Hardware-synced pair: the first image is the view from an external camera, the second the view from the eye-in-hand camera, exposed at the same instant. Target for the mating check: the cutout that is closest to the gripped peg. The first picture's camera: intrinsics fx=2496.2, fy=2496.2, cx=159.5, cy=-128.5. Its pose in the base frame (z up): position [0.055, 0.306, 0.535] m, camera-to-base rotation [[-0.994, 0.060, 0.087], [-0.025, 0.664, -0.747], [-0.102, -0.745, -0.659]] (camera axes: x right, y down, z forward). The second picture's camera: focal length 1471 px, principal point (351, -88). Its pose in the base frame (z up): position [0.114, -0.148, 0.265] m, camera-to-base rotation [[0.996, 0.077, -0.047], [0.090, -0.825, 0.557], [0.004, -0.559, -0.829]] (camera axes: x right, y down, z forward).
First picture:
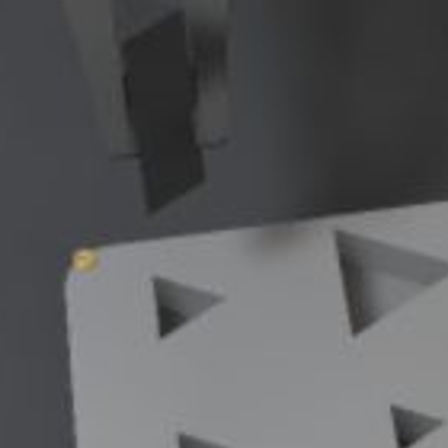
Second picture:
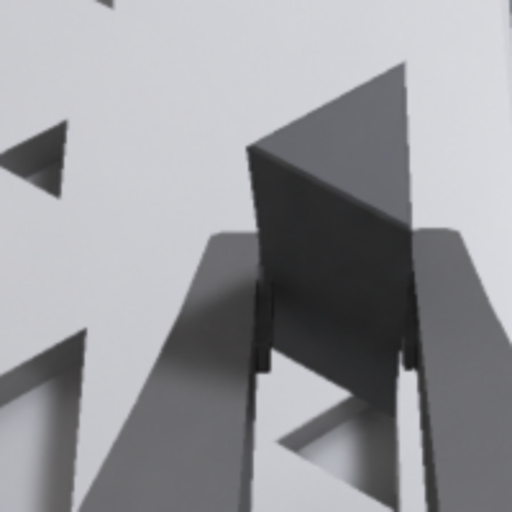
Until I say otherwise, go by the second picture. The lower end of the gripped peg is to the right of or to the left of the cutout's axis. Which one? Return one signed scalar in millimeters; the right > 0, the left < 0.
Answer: -0.8
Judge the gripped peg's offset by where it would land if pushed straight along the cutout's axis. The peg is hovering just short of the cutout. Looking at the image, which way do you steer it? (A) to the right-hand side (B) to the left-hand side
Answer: A
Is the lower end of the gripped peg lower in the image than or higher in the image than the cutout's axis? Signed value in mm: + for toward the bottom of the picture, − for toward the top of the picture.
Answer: 0.2
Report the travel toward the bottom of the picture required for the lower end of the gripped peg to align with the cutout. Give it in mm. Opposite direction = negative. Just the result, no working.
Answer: -0.2
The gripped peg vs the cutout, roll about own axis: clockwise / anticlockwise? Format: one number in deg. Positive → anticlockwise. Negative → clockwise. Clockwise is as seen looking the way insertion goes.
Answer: 0.0
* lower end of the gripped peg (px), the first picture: (165, 187)
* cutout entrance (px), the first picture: (180, 303)
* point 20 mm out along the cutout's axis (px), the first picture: (172, 251)
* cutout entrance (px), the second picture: (356, 440)
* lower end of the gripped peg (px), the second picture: (352, 349)
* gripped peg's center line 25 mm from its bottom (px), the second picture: (353, 278)
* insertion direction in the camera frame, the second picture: [0.00, 0.56, 0.83]
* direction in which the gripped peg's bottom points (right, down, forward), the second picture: [0.00, 0.56, 0.83]
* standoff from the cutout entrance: 43.4 mm
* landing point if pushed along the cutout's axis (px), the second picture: (351, 441)
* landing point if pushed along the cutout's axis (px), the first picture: (183, 302)
